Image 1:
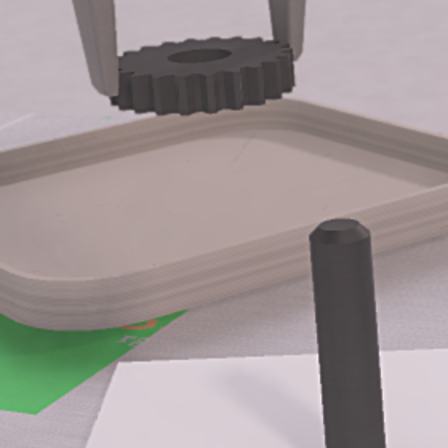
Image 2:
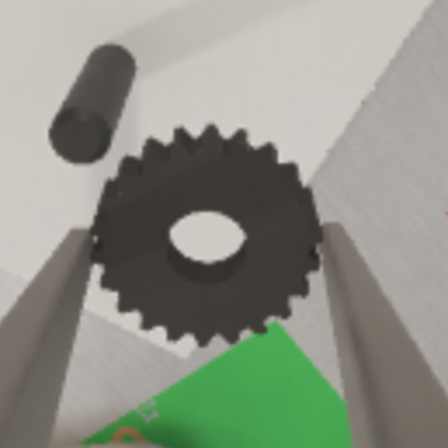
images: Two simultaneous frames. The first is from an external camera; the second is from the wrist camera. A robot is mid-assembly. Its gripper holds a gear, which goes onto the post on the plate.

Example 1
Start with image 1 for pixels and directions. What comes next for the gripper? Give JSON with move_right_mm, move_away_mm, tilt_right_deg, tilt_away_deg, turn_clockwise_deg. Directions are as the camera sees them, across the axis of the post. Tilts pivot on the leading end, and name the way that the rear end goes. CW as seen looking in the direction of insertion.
{"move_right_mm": 23.7, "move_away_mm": 7.9, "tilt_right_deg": 0, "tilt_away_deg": 0, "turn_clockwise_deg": 0}
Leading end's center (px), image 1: (202, 93)
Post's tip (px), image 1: (338, 224)
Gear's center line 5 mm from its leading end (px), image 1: (200, 66)
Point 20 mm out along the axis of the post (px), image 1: (331, 123)
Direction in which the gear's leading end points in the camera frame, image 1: [0.09, 0.98, 0.18]
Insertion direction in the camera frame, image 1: [0.09, 0.98, 0.18]
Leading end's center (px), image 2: (207, 227)
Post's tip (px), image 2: (78, 140)
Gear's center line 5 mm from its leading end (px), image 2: (206, 242)
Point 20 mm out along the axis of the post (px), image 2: (59, 183)
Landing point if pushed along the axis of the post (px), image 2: (211, 156)
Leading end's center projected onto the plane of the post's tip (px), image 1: (215, 246)
